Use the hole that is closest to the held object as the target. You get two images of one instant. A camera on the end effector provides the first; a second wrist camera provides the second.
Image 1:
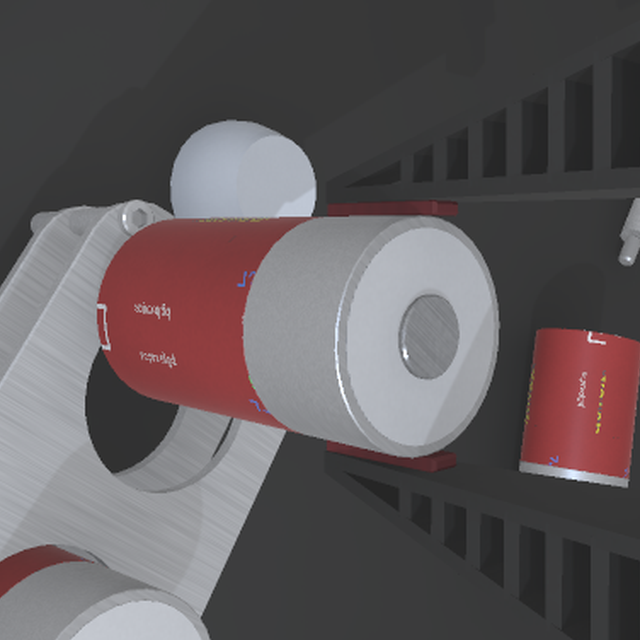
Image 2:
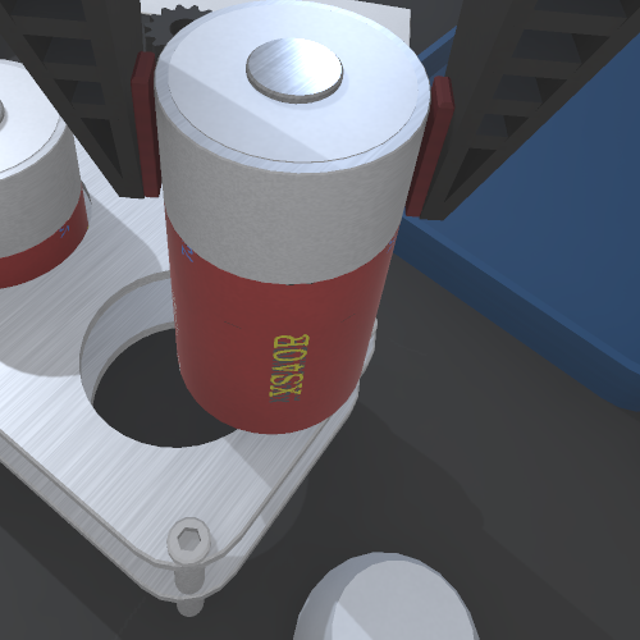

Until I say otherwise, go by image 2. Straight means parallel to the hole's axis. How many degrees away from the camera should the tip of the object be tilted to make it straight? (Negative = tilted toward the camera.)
2°

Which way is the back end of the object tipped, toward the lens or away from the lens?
Away from the lens

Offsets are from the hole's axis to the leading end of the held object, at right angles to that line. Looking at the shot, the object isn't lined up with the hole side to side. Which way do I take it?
Left

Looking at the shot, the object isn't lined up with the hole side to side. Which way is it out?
Right
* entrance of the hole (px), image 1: (171, 394)
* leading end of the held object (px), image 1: (177, 309)
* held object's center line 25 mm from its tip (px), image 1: (262, 318)
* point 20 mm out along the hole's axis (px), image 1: (239, 405)
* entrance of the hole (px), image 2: (182, 350)
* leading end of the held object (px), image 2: (271, 346)
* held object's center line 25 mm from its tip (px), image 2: (278, 260)
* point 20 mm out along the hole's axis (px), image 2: (180, 287)
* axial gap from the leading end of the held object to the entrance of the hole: 2.8 mm
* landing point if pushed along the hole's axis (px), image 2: (270, 354)
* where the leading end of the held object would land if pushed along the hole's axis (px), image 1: (168, 308)

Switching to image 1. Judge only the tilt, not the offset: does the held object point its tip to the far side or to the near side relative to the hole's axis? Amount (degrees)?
1 degree to the far side
